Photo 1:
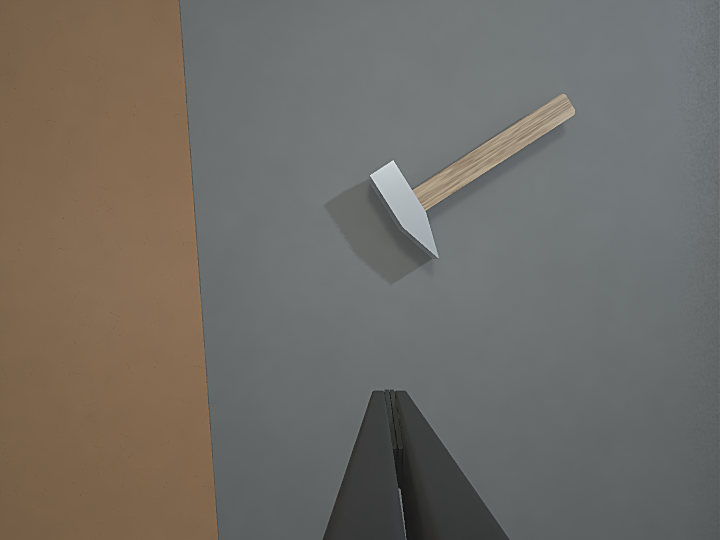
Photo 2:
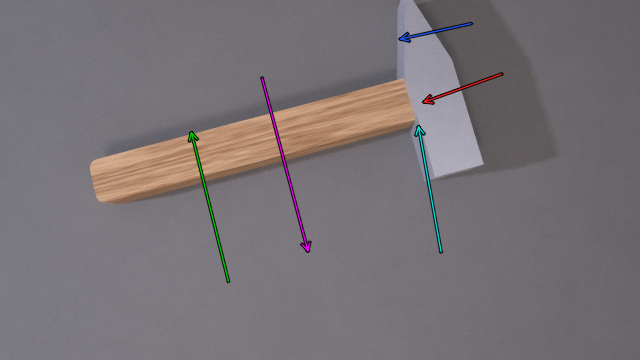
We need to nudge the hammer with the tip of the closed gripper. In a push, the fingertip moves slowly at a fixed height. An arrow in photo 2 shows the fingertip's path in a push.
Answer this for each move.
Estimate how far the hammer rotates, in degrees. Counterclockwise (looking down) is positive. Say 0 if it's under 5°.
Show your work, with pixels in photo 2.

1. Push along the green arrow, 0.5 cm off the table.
Center of mass: (413, 106)
Path: (228, 281) to (191, 132)
Looking along the push, its line passes 10.5 cm left of the center of mass.
Pushing on the left turns it clockwise.
Answer: -19
